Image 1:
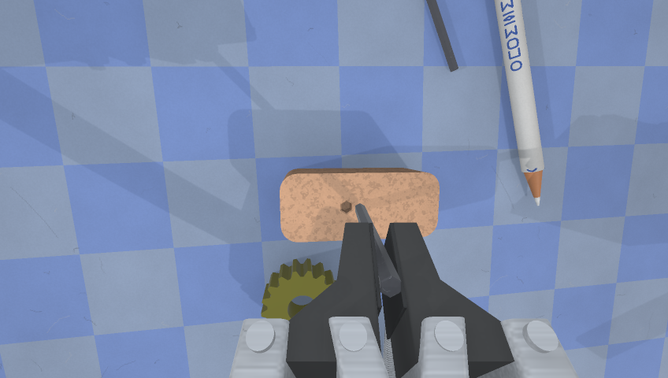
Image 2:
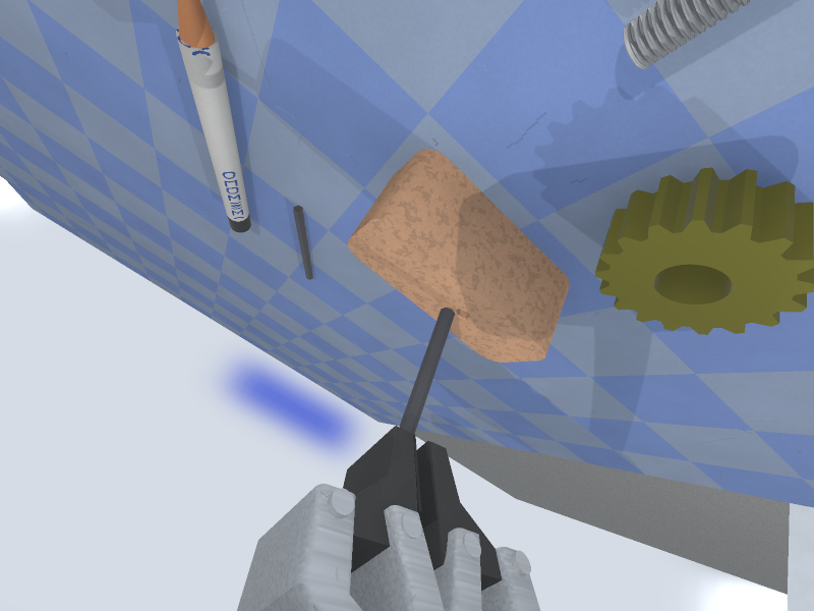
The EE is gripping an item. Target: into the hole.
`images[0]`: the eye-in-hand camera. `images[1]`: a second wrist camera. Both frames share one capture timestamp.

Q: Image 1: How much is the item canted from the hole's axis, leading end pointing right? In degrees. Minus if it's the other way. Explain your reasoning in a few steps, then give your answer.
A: Leading end at (359, 208)
50 mm back along its center line: (378, 256)
If it were straight, that would be at (403, 252)
The difference has a component of 23.9 px left
At about 4.01 px/mm, that's 23.9 / 4.01 = 6.0 mm
Its tail end leans asin(6.0 / 50) = 7° that way, so its leading end points right
Answer: +7
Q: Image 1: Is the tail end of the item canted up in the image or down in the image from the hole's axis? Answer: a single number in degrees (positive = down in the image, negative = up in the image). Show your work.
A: Leading end at (359, 208)
50 mm back along its center line: (378, 256)
If it were straight, that would be at (403, 252)
The difference has a component of 3.1 px down in the image
At about 3.94 px/mm, that's 3.1 / 3.94 = 0.8 mm
Its tail end leans asin(0.8 / 50) = 1° that way, so its leading end points up in the image
Answer: +1
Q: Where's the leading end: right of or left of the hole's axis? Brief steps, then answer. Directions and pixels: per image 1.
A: Leading end at (359, 208), hole at (346, 207)
Gap along the axis ≈ 2.1 mm
Pushed straight in, it lands at (358, 207)
Its miss has a component of 11.9 px right
Scale that way ≈ 2.32 px/mm
Offset = 11.9 / 2.32 = 5.1 mm
Answer: Right
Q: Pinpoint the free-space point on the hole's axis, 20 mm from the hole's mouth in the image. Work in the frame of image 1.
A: (356, 219)
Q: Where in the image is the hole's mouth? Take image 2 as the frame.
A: (462, 314)
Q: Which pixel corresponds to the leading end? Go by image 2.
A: (448, 310)
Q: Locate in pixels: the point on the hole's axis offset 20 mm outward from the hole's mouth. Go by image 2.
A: (436, 369)
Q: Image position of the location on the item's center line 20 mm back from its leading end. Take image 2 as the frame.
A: (427, 370)
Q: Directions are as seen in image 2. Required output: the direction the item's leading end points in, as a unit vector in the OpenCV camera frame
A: [0.34, -0.86, 0.38]
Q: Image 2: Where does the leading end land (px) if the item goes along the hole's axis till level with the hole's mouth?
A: (450, 304)
